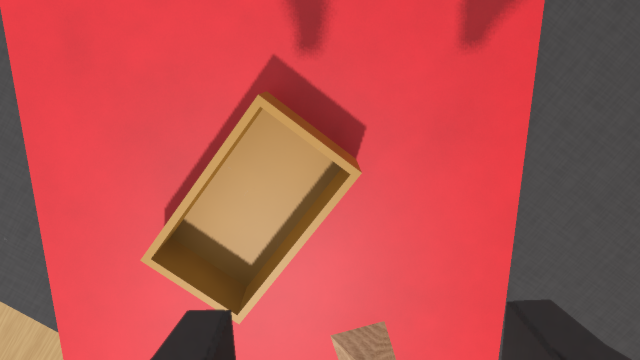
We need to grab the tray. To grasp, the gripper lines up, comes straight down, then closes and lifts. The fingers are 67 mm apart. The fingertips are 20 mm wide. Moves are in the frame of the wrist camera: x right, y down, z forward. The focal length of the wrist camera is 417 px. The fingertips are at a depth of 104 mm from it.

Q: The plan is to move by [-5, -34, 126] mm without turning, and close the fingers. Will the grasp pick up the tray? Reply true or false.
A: true
